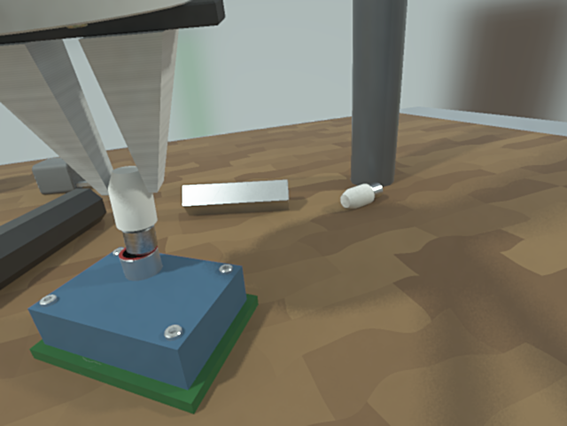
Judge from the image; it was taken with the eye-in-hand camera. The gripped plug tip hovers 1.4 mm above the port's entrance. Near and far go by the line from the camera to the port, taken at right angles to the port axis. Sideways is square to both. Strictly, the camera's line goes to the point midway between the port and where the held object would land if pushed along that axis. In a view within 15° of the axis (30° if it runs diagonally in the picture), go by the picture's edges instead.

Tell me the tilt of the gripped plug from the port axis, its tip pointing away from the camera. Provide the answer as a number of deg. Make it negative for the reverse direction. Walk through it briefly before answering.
If it were straight, the gripped plug would be seen about 63° from end-on
It's seen about 61° from end-on
Its rear end leans 63 - 61 = 2° nearer to the camera, so its tip points further from the camera
So: 2

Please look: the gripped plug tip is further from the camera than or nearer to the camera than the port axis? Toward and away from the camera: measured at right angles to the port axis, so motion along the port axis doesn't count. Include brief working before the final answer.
Tip at (143, 249), port at (138, 250)
Gap along the axis ≈ 1.4 mm
Pushed straight in, it lands at (143, 252)
Its miss has a component of 3.5 px nearer to the camera
Scale that way ≈ 0.99 px/mm
Offset = 3.5 / 0.99 = 3.5 mm
So: nearer

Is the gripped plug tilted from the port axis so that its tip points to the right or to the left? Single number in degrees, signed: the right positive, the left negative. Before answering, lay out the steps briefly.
Tip at (143, 249)
30 mm back along its center line: (130, 187)
If it were straight, that would be at (125, 187)
The difference has a component of 4.3 px to the right
At about 2.62 px/mm, that's 4.3 / 2.62 = 1.6 mm
Its rear end leans asin(1.6 / 30) = 3° that way, so its tip points to the left
So: -3

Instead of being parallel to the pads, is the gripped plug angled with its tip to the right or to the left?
left

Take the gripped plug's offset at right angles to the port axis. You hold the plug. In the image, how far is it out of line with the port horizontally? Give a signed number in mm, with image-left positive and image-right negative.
-1.9 mm

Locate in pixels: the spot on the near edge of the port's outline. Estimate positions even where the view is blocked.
(140, 257)

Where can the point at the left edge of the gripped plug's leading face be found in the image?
(132, 252)

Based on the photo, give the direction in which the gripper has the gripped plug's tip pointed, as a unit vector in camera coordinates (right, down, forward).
[0.01, 0.91, 0.41]
